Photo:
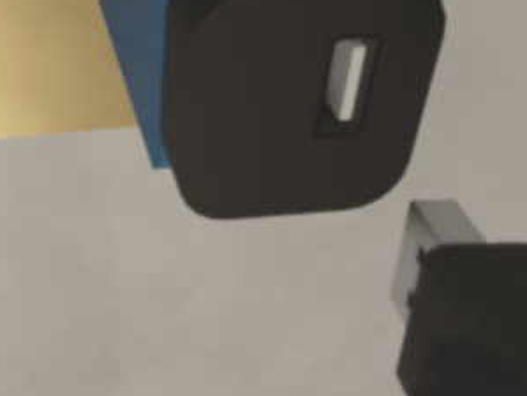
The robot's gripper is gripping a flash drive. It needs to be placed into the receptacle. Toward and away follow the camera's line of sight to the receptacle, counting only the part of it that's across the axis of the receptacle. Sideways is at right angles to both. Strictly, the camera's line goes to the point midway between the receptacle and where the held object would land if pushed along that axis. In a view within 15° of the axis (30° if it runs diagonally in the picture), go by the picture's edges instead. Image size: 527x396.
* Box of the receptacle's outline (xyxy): [318, 37, 377, 134]
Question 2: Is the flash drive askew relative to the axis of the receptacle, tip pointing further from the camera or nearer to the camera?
Further
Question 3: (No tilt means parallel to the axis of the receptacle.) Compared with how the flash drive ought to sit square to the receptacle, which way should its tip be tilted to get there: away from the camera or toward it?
Toward it
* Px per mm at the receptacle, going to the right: 9.0
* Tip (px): [420, 249]
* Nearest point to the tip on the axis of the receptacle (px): [431, 198]
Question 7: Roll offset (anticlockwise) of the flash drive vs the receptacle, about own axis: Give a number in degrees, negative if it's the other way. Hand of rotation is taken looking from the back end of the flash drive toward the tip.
0
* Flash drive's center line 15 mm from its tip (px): [474, 332]
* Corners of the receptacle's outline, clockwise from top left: [336, 41], [377, 37], [357, 131], [318, 134]
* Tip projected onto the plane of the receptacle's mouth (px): [341, 134]
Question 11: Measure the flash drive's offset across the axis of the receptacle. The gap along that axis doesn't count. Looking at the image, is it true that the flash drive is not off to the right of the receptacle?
Yes
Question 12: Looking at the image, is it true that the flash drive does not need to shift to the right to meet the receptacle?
No
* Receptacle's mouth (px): [347, 88]
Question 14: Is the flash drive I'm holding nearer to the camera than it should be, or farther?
It's farther than it should be.
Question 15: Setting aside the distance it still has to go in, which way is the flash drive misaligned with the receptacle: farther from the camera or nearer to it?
Farther
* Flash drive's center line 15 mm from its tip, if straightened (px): [488, 347]
